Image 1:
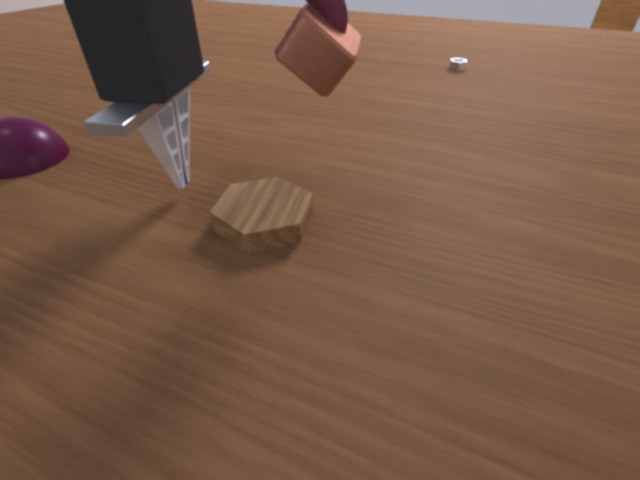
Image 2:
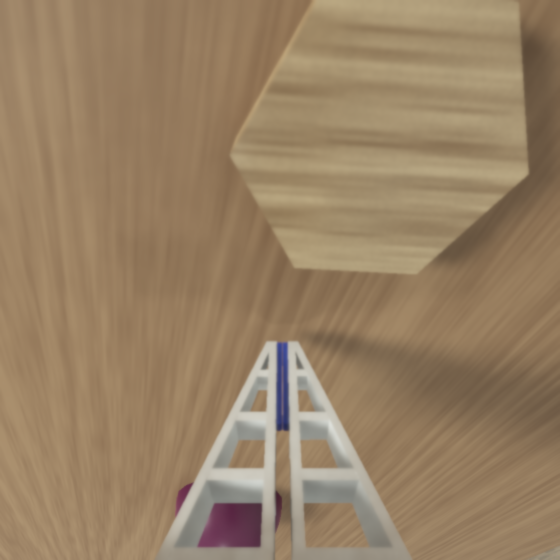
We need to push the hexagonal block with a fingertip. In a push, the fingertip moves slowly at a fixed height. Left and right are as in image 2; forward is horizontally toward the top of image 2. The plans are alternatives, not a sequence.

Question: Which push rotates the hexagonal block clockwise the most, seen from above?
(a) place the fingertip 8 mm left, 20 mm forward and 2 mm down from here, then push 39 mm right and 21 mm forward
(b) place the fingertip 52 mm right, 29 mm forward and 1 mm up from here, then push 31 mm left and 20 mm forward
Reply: (b)

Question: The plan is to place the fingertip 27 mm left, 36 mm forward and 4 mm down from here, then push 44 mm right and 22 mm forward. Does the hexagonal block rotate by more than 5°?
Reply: No

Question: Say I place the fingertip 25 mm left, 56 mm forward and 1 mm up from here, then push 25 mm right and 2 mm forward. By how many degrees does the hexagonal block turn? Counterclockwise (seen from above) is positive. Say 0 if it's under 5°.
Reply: 0

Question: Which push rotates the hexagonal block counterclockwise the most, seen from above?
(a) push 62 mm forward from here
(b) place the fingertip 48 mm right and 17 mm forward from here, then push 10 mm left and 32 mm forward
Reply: (b)

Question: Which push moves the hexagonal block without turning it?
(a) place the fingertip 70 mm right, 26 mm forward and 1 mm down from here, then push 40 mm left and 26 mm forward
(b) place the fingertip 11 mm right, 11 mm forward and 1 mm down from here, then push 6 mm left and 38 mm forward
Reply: (a)

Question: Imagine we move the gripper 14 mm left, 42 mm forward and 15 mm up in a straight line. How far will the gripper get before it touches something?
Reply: All the way

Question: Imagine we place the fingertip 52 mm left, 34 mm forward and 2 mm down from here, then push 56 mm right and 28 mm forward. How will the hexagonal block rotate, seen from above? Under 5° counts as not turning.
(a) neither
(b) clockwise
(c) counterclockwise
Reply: b

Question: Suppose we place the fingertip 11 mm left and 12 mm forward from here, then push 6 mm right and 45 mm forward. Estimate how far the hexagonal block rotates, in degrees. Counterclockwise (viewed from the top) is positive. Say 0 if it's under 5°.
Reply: -18

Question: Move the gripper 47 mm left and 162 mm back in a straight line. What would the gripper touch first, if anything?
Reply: The dome

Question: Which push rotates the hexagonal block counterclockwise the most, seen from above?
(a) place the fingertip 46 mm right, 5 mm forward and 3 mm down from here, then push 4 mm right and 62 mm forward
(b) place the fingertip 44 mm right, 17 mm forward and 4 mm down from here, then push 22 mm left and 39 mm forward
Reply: (a)

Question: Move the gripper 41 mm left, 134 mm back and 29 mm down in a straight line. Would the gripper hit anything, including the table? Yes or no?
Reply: Yes

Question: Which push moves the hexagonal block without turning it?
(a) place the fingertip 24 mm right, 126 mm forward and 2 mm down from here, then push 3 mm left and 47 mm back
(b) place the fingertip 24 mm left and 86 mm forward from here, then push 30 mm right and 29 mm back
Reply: (a)
